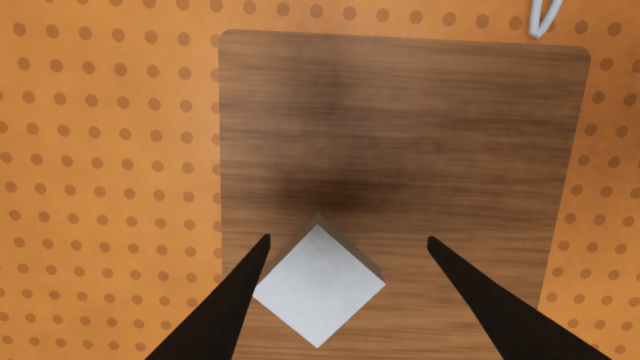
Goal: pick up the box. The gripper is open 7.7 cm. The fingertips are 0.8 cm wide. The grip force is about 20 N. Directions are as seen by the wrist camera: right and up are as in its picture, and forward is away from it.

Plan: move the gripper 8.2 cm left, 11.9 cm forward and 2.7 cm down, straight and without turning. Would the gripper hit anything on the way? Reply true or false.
true
